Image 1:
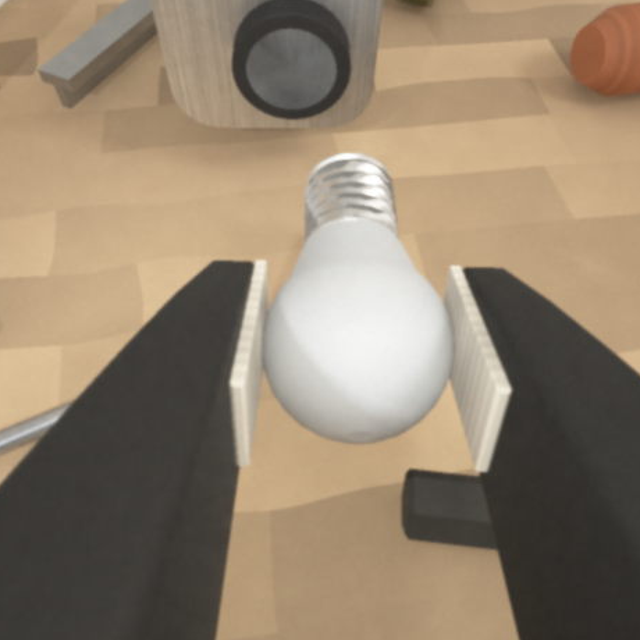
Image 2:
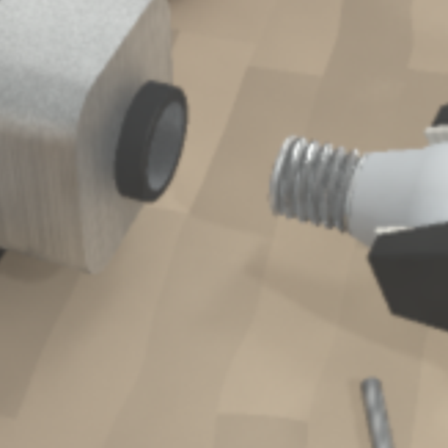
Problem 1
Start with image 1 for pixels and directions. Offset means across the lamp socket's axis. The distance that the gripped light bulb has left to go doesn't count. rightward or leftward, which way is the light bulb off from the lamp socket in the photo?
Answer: rightward

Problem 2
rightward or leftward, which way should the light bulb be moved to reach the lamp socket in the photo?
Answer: leftward

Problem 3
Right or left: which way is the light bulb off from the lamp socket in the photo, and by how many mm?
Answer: Right, 10 mm

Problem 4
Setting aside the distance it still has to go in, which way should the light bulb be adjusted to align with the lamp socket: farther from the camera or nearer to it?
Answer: Nearer
